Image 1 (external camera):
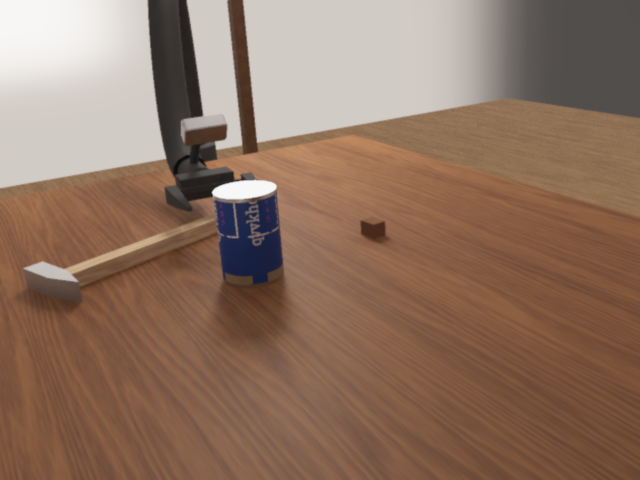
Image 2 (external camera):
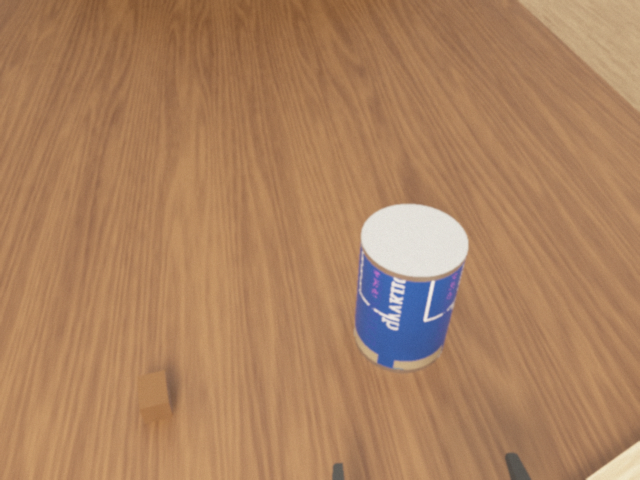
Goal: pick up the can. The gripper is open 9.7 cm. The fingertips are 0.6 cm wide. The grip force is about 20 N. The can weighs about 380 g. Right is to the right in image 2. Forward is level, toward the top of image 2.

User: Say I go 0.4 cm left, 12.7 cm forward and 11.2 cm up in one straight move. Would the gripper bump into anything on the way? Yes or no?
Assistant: No
